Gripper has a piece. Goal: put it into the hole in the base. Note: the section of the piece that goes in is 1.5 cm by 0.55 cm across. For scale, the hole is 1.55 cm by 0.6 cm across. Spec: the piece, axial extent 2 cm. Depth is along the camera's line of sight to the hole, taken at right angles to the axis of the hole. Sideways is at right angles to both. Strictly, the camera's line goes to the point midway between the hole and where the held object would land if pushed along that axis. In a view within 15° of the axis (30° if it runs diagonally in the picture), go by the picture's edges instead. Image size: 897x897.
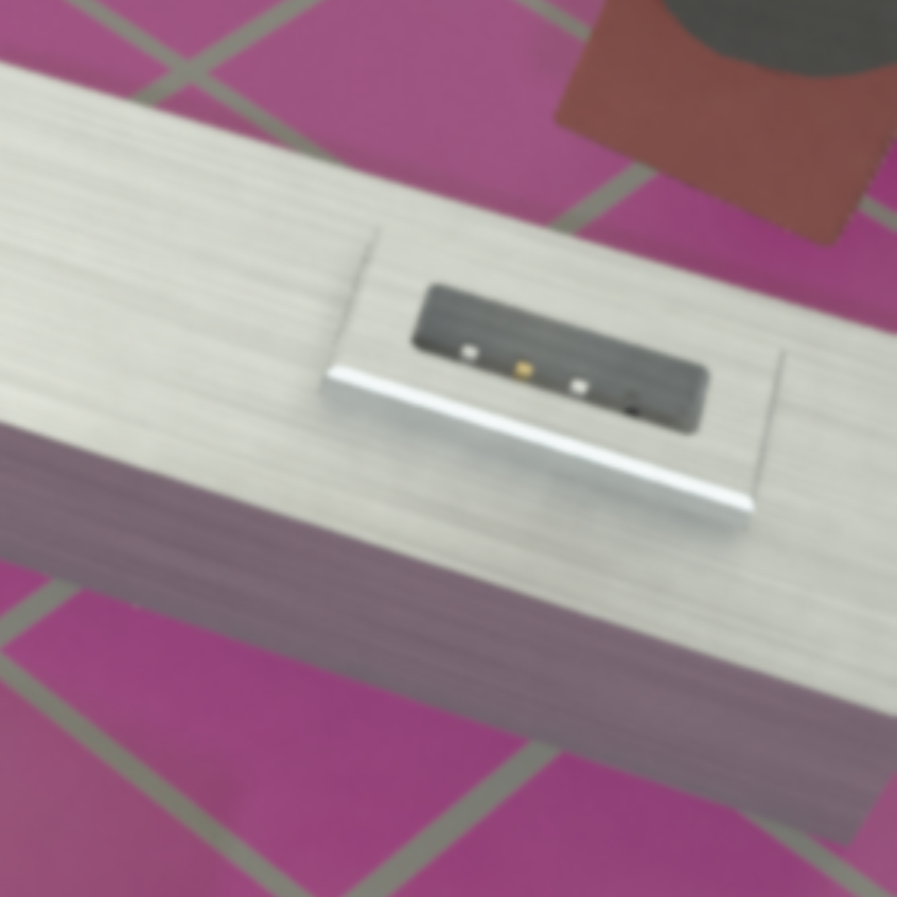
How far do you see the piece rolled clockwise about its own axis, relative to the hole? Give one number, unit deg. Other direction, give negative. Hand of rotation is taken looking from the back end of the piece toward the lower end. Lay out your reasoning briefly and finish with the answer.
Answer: Across its lower end, its midline runs from (566, 99) to (846, 226)
Matched to the hole, that would run from (558, 114) to (852, 210)
So it's rolled about 12° clockwise
=> +12
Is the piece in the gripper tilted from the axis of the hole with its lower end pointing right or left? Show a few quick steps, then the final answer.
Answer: Lower end at (704, 162)
10 mm back along its center line: (781, 6)
If it were straight, that would be at (773, 8)
The difference has a component of 6.1 px right
At about 21.54 px/mm, that's 6.1 / 21.54 = 0.3 mm
Its back end leans asin(0.3 / 10) = 2° that way, so its lower end points left
=> left
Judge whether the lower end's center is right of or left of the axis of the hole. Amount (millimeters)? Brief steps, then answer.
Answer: Lower end at (704, 162), hole at (560, 357)
Gap along the axis ≈ 15.1 mm
Pushed straight in, it lands at (609, 371)
Its miss has a component of 50.4 px right
Scale that way ≈ 19.42 px/mm
Offset = 50.4 / 19.42 = 2.6 mm
=> right, 2.6 mm
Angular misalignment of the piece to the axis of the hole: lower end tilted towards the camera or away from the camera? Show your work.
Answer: If it were straight, the piece would be seen about 53° from end-on
It's seen about 56° from end-on
Its back end leans 56 - 53 = 3° away from the camera, so its lower end points towards the camera
=> towards
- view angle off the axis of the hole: 50 degrees
